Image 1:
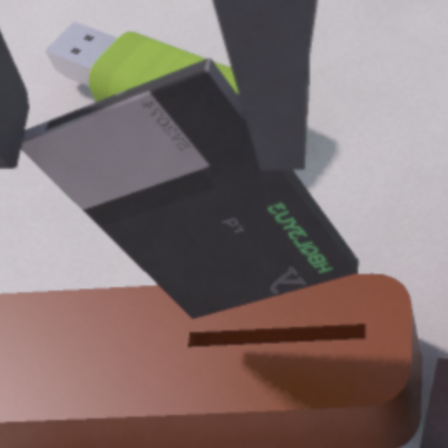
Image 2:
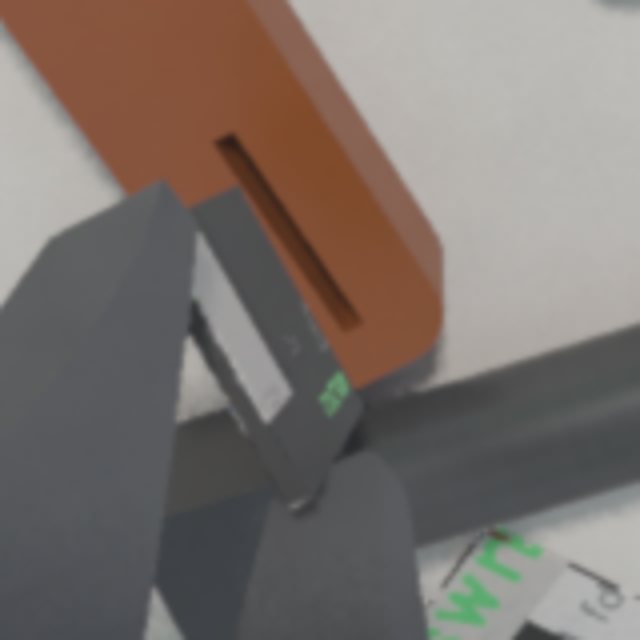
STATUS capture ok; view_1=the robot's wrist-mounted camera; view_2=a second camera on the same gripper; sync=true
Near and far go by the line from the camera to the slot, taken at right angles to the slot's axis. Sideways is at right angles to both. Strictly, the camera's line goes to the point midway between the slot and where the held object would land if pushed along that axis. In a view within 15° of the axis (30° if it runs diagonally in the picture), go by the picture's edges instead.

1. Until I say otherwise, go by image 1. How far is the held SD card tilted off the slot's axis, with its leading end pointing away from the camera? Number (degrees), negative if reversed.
-12
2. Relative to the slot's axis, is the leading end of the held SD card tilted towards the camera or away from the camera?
Towards
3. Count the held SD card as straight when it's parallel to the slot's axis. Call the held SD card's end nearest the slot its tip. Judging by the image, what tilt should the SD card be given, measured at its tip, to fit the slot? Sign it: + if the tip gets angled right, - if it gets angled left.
-15°
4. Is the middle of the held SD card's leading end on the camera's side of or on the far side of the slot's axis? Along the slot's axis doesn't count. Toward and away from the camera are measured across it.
Camera's side
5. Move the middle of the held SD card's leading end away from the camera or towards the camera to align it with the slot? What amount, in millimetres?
Away, 0.9 mm
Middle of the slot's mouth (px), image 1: [276, 335]
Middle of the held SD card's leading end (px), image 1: [274, 291]
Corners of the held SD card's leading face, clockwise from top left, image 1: [195, 307], [360, 261], [358, 274], [193, 320]
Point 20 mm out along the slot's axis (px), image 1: [237, 244]
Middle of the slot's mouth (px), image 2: [290, 235]
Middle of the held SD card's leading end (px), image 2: [292, 300]
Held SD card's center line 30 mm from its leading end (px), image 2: [227, 363]
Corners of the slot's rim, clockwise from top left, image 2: [211, 142], [233, 130], [364, 323], [344, 334]
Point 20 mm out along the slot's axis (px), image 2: [272, 333]
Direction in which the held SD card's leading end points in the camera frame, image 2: [0.06, -0.15, 0.99]
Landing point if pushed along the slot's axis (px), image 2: [301, 252]
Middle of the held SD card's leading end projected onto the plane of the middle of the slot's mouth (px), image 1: [291, 335]
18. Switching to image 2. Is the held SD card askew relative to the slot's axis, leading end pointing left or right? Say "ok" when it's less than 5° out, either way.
Right
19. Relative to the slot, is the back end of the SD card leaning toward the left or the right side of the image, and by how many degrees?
Toward the left side, 8 degrees
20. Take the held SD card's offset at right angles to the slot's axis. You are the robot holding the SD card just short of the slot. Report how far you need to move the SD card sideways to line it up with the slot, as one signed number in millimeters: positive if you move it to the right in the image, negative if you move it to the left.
-1.3 mm
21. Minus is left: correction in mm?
-1.3 mm
